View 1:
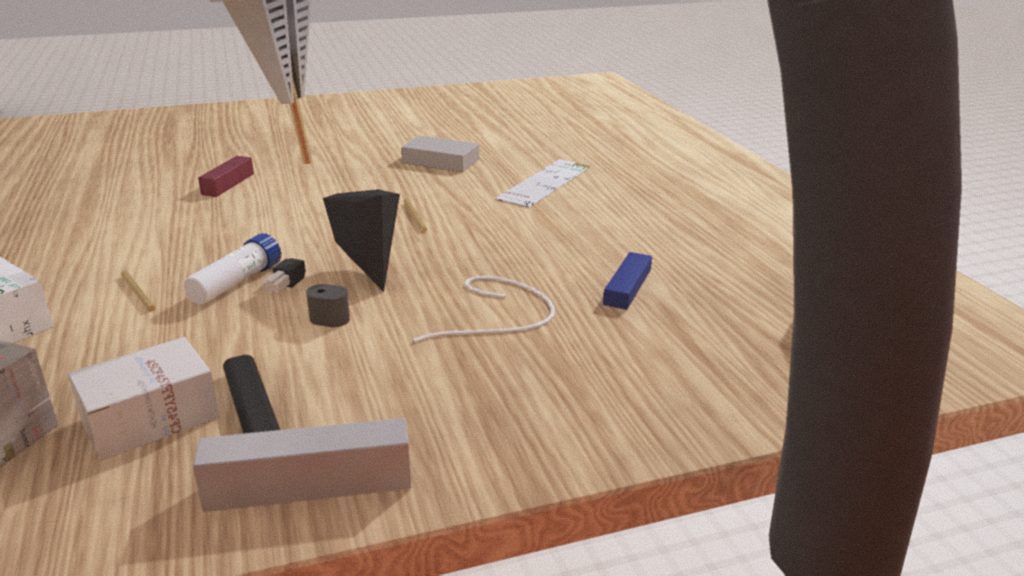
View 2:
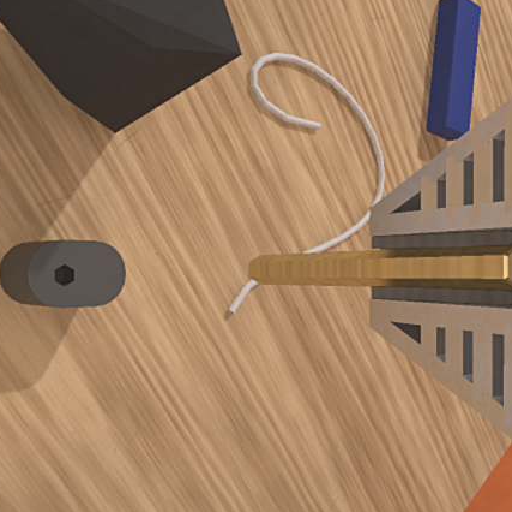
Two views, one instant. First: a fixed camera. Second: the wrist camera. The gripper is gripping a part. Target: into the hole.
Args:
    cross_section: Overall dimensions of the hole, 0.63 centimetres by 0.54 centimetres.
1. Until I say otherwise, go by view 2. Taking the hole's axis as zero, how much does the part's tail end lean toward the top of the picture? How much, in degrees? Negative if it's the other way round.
0
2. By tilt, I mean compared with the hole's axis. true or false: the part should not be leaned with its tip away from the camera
true
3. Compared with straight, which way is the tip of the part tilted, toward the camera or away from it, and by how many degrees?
Away from the camera, 8°
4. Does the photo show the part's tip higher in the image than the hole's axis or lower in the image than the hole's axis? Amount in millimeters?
2.0 mm higher
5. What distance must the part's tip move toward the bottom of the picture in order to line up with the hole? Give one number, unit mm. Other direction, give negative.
2.0
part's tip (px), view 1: [307, 163]
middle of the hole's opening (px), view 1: [320, 290]
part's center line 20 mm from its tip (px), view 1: [300, 131]
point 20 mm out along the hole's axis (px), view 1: [317, 263]
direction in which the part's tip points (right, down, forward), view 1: [0.12, 0.89, 0.43]
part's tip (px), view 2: [259, 269]
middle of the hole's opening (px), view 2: [64, 275]
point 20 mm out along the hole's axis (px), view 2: [97, 276]
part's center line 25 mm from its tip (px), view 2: [334, 268]
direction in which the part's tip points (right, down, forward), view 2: [-0.62, 0.01, 0.79]
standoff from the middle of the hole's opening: 87.9 mm
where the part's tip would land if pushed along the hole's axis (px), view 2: [64, 268]
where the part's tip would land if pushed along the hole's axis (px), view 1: [321, 289]
